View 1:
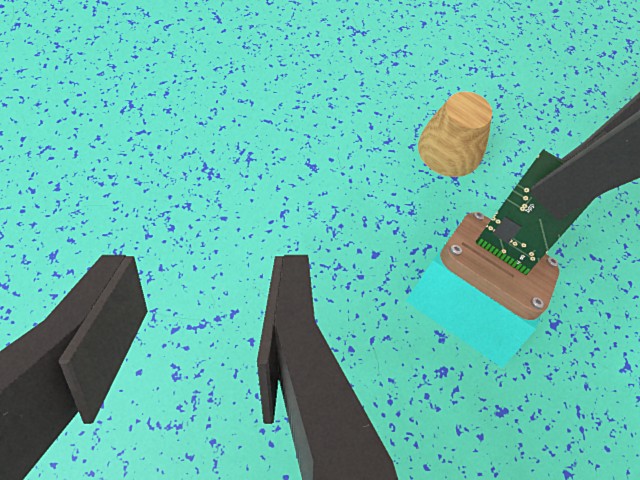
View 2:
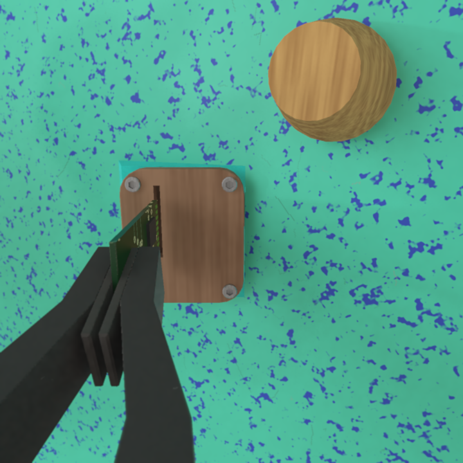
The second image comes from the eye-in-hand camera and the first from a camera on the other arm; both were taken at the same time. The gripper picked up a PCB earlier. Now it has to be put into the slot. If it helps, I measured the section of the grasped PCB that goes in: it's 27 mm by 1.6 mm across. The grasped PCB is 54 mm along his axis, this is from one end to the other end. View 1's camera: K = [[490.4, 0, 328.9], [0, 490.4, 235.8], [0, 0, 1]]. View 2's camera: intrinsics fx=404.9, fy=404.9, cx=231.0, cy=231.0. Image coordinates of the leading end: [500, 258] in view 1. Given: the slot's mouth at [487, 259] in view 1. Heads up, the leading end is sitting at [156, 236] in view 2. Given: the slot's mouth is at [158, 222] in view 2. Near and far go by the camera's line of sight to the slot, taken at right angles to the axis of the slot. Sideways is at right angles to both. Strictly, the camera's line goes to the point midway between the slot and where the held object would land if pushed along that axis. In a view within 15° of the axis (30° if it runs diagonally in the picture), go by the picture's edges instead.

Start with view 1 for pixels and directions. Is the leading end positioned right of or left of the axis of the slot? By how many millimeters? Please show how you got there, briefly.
Leading end at [500, 258], slot at [487, 259]
Gap along the axis ≈ 4.5 mm
Pushed straight in, it lands at [495, 264]
Its miss has a component of 9.1 px right
Scale that way ≈ 2.22 px/mm
Offset = 9.1 / 2.22 = 4.1 mm
=> Right, 4.1 mm
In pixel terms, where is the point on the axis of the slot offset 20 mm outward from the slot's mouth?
[510, 230]
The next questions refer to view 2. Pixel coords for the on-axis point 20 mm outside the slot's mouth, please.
[147, 236]
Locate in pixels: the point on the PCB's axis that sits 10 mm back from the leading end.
[151, 243]
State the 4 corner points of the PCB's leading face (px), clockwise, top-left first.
[152, 199], [157, 199], [160, 270], [156, 270]
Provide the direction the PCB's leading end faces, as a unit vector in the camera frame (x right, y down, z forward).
[0.00, -0.26, 0.97]
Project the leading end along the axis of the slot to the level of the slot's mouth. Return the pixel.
[158, 232]
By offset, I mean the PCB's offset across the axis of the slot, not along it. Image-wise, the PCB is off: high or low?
Low
